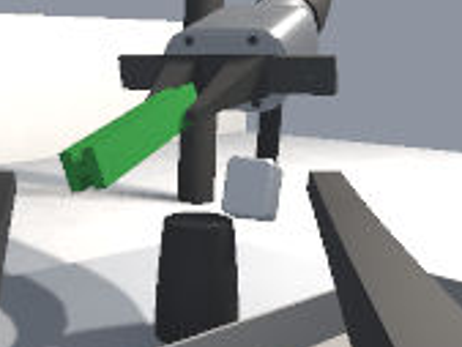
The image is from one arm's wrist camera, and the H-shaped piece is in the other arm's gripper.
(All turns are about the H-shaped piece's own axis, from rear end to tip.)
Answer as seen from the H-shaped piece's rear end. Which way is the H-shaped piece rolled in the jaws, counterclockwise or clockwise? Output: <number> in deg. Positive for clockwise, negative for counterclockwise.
13.6
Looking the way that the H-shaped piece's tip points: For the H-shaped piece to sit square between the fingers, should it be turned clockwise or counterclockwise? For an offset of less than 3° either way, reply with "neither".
counterclockwise
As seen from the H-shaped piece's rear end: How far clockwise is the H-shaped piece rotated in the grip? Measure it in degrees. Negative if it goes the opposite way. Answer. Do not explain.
13.6
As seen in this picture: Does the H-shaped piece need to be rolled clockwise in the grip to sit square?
yes
